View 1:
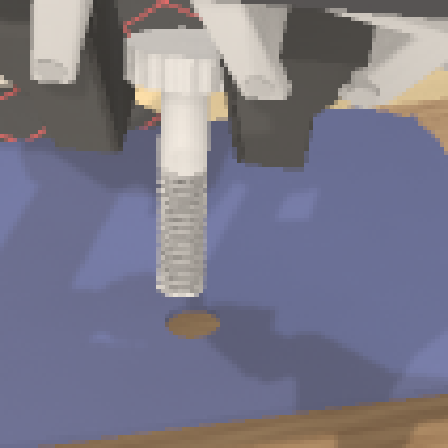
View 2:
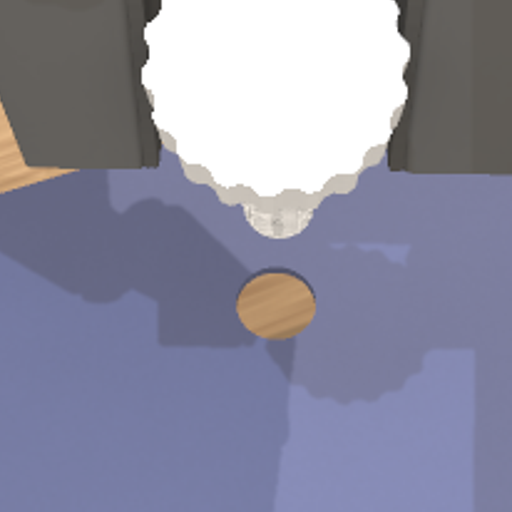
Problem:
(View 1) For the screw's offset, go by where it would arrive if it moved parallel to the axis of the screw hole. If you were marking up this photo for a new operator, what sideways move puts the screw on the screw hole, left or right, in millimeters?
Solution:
Right, 1.7 mm
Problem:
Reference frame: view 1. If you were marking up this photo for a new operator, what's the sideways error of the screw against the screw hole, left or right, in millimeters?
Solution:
Left, 1.7 mm
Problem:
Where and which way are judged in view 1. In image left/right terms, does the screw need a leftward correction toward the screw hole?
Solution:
No
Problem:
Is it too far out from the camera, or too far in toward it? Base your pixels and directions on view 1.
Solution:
Too far in toward the camera, 6.1 mm.
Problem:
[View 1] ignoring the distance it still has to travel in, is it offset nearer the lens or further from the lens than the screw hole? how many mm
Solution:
nearer the lens, 6.1 mm
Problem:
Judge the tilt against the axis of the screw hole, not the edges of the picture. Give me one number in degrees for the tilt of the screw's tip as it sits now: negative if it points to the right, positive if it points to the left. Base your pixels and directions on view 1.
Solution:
+4°
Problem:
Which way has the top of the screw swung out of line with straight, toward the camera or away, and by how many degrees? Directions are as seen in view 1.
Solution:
Away from the camera, 16°
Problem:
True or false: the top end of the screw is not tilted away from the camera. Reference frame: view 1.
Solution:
False
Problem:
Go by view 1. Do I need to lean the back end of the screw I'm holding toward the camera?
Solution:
Yes.
